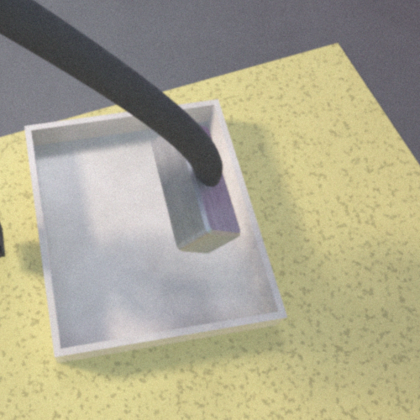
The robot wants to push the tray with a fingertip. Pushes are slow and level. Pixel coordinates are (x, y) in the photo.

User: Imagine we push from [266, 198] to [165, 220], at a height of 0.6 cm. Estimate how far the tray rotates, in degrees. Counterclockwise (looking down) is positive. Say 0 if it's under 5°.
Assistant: 0
